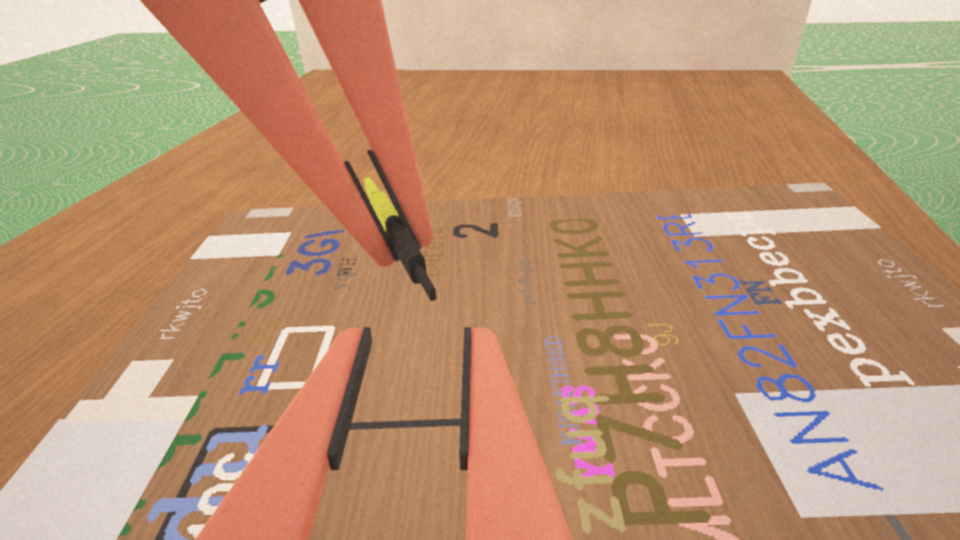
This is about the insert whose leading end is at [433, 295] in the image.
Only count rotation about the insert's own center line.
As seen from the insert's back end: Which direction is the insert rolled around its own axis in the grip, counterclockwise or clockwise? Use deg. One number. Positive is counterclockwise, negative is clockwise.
14
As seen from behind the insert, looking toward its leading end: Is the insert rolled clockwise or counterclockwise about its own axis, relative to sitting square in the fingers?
Counterclockwise
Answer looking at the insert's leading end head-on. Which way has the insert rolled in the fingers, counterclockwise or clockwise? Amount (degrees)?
14° clockwise
